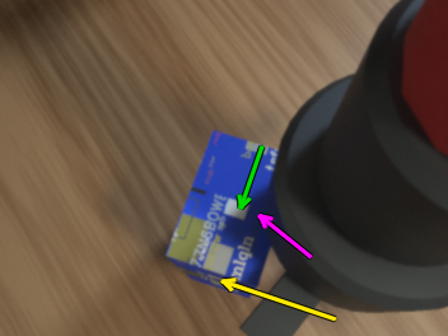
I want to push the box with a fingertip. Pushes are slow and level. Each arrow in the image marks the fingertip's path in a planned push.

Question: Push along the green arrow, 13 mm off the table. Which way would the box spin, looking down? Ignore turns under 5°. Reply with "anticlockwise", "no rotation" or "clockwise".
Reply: no rotation
